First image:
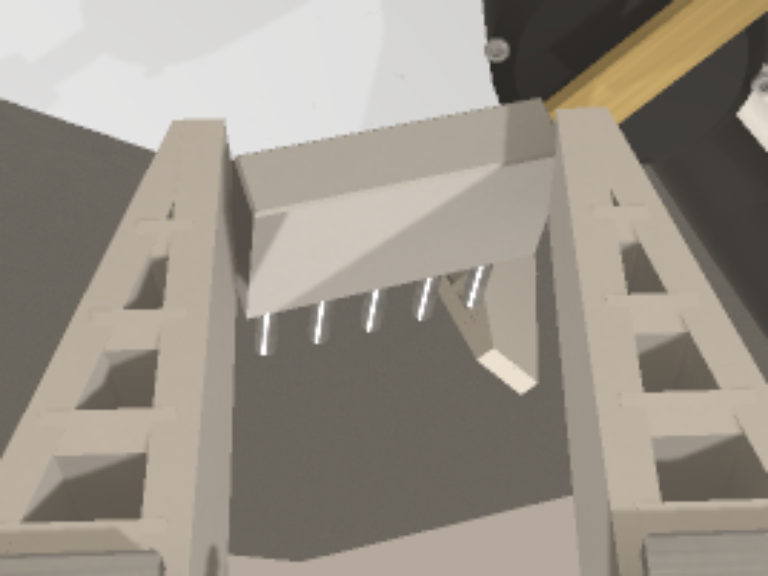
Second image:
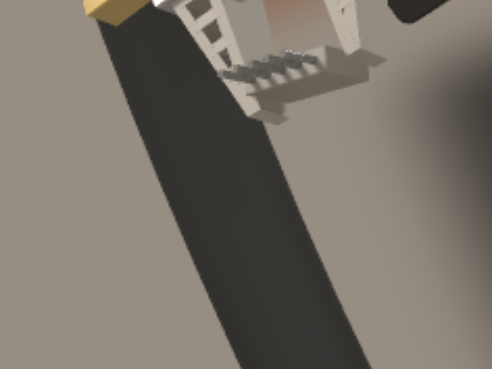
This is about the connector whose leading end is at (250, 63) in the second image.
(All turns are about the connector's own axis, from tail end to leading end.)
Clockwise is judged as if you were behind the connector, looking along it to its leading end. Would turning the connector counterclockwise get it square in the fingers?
No
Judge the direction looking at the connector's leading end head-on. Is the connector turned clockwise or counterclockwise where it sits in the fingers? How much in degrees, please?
17° clockwise
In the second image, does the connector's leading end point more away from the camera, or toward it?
Toward
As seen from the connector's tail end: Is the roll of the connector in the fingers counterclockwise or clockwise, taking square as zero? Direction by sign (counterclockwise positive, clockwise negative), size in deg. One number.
17
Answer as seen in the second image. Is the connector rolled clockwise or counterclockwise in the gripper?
Clockwise
